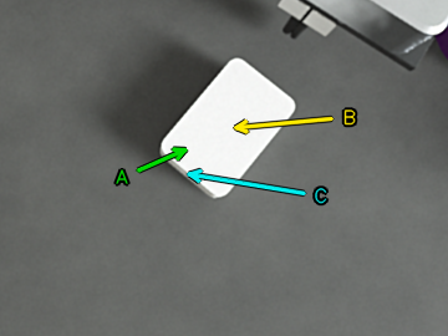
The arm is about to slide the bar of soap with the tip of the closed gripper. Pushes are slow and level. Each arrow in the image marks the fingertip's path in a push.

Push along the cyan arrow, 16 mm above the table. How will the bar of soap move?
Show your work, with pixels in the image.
The push goes from (303, 193) to (189, 174).
In the image, it goes mostly left.
The center of mass is at (225, 129).
The push's line passes below the center of mass.
Pushing left, below the center of mass, turns it clockwise.
Answer: It slides, and turns clockwise by about 35° (seen from above).
